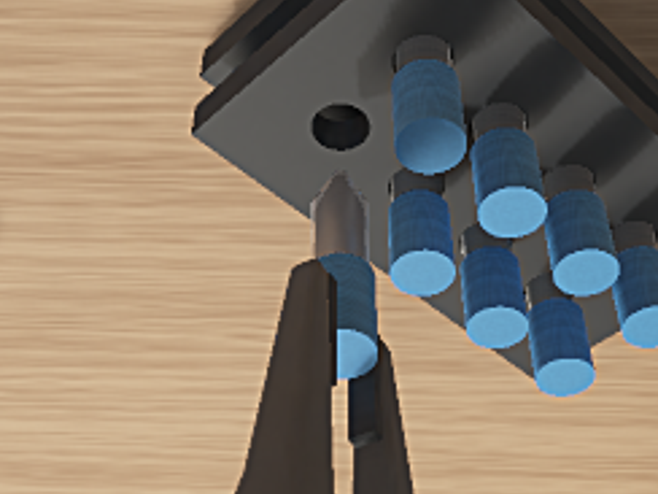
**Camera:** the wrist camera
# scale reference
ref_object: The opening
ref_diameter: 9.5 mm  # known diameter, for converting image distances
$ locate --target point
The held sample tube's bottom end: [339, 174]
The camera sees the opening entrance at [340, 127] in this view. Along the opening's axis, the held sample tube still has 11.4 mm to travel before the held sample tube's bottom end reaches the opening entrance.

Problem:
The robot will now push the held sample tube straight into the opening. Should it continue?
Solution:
Yes. It's lined up and straight, so push it straight in.
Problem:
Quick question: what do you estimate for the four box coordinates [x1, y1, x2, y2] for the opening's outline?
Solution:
[311, 103, 370, 150]
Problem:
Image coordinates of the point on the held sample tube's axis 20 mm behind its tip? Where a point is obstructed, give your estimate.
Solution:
[339, 267]
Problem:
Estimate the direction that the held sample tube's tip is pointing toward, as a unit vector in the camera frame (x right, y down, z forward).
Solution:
[0.00, -0.69, 0.72]
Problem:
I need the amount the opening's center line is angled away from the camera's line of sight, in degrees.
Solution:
38
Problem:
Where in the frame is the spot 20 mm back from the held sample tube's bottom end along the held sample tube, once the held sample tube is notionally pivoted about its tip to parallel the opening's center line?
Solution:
[339, 267]
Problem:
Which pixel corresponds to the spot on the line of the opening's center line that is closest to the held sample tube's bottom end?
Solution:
[340, 174]
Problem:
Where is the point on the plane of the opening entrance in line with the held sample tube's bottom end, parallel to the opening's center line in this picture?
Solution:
[340, 127]
